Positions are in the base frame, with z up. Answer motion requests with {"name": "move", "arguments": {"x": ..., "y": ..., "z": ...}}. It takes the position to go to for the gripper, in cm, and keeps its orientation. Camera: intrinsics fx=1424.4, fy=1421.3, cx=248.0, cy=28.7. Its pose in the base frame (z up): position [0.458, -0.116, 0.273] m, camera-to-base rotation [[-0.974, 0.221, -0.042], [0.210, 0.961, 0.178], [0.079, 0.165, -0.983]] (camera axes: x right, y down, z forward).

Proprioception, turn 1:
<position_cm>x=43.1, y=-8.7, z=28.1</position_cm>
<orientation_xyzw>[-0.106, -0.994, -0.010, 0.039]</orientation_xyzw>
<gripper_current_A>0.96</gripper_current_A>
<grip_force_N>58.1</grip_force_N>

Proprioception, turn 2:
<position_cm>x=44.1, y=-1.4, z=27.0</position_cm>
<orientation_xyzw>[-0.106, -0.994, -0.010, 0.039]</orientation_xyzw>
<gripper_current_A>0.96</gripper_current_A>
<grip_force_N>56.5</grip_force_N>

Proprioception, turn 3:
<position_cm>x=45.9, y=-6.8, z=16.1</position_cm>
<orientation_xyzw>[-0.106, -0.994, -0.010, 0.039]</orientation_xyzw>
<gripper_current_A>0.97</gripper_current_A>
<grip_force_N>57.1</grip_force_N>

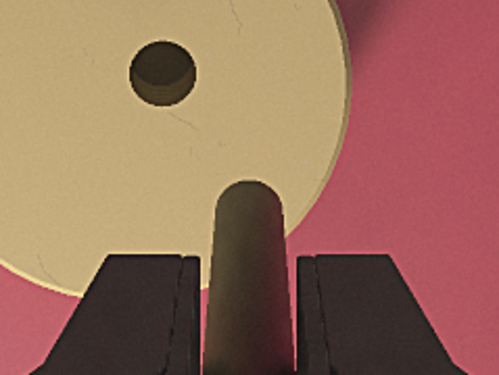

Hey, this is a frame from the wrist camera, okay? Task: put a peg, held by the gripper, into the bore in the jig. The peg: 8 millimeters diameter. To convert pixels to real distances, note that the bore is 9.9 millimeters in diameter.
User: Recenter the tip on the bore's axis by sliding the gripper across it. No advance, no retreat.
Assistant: {"name": "move", "arguments": {"x": 46.6, "y": -7.8, "z": 16.1}}
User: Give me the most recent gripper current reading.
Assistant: 0.97 A
